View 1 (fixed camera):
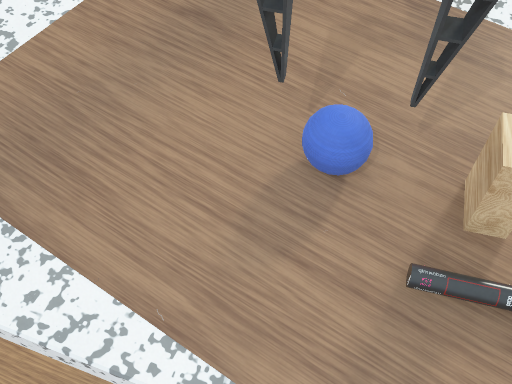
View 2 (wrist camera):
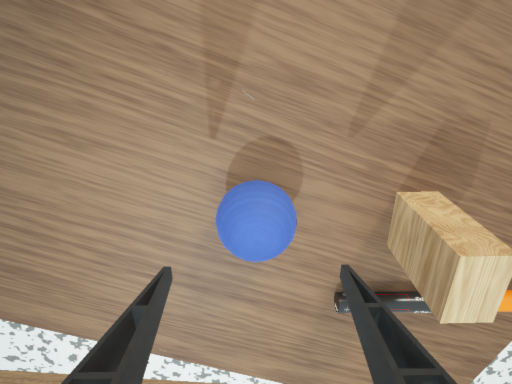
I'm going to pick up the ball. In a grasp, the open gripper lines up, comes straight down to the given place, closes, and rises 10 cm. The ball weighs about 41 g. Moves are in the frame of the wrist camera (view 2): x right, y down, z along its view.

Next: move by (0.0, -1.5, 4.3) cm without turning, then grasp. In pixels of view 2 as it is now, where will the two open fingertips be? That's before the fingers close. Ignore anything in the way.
(190, 230) and (321, 228)

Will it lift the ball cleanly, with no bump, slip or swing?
Yes.

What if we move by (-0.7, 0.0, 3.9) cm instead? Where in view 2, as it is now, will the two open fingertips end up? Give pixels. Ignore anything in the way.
(178, 256) and (312, 254)

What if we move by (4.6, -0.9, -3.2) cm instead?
(269, 271) and (482, 268)
